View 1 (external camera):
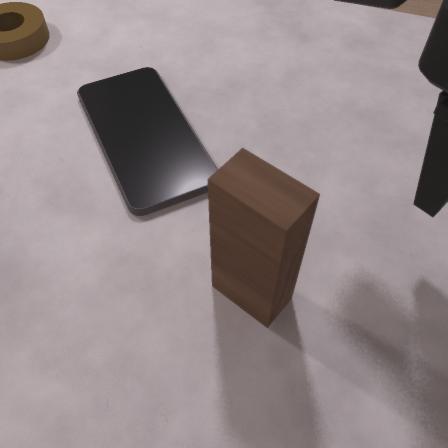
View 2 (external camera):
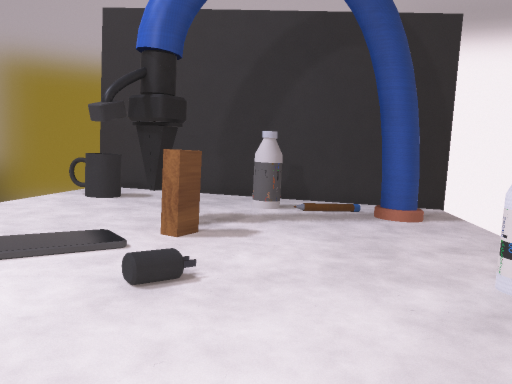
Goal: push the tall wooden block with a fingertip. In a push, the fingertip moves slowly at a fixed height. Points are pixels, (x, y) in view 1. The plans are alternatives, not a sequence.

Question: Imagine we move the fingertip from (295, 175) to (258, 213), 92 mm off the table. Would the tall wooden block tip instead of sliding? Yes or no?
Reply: Yes

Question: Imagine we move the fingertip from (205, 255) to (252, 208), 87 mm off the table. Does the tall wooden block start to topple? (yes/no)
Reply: yes
